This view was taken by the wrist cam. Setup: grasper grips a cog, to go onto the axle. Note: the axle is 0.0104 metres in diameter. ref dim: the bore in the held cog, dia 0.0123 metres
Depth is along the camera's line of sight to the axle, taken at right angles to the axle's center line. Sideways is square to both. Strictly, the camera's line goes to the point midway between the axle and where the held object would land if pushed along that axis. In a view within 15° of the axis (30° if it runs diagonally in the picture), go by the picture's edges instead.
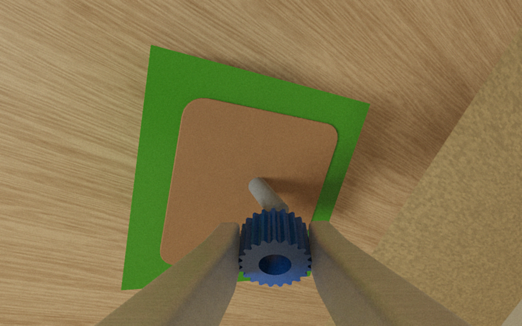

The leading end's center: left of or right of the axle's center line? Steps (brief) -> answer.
Leading end at [274, 232], axle at [279, 212]
Gap along the axis ≈ 13.7 mm
Pushed straight on, it lands at [262, 215]
Its miss has a component of 15.5 px left
Scale that way ≈ 2.14 px/mm
Offset = 15.5 / 2.14 = 7.2 mm
=> left

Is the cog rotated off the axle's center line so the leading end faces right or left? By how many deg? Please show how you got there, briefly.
Leading end at [274, 232]
10 mm back along its center line: [274, 252]
If it were straight, that would be at [284, 247]
The difference has a component of 10.8 px left
At about 2.59 px/mm, that's 10.8 / 2.59 = 4.2 mm
Its back end leans asin(4.2 / 10) = 25° that way, so its leading end points right
=> 25° right
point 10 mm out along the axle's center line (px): [288, 223]
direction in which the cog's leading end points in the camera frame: [0.02, -0.55, 0.83]
